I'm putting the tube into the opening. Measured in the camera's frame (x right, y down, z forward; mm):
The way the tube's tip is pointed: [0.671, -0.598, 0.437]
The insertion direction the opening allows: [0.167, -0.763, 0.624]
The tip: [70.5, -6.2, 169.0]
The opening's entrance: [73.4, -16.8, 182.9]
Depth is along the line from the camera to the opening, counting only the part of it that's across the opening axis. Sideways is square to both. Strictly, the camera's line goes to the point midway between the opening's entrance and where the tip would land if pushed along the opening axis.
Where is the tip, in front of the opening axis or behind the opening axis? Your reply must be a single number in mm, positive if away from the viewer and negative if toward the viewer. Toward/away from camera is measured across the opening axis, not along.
-4

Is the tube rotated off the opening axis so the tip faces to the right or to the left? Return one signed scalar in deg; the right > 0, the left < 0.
31

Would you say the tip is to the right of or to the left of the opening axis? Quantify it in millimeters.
right, 1 mm
